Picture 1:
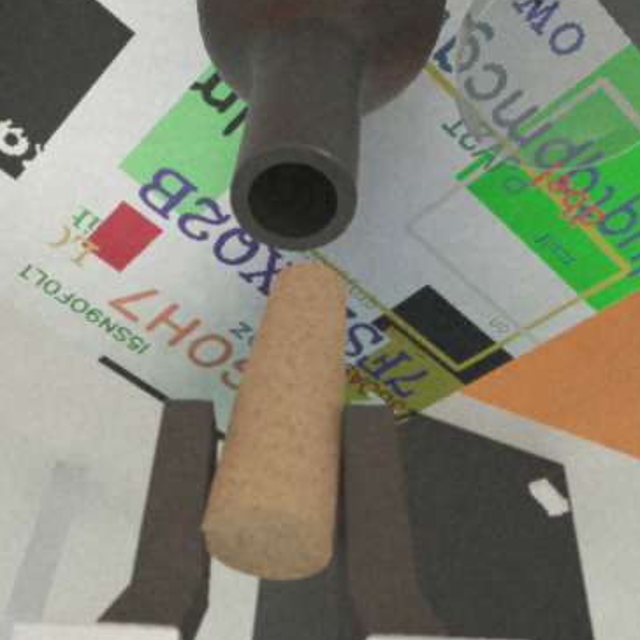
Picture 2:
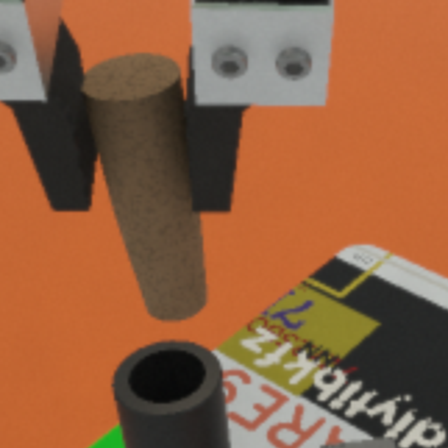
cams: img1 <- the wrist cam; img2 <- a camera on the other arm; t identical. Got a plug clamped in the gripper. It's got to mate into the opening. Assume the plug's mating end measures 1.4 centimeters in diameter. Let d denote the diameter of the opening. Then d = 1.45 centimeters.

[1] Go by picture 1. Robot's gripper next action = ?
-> Swing the plug's tail end 3 degrees right, pivoting on its tip. Shift the plug 4 mm left and 2 mm closer to the camera. Then slide it straight in.
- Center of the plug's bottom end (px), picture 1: (309, 291)
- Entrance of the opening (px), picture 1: (292, 201)
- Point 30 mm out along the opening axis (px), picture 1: (275, 328)
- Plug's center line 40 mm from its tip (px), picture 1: (270, 517)
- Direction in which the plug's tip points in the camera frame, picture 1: [0.18, -0.72, 0.67]
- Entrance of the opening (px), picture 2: (167, 375)
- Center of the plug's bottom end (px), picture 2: (176, 301)
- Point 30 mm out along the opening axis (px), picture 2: (146, 247)
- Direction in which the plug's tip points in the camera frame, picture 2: [0.06, 0.79, 0.61]
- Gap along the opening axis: 20 mm
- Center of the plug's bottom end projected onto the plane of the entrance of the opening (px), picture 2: (188, 381)
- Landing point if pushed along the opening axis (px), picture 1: (317, 212)
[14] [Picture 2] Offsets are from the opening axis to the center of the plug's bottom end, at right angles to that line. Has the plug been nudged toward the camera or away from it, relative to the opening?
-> Toward it
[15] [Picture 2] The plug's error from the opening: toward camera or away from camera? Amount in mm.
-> Toward camera, 3 mm.
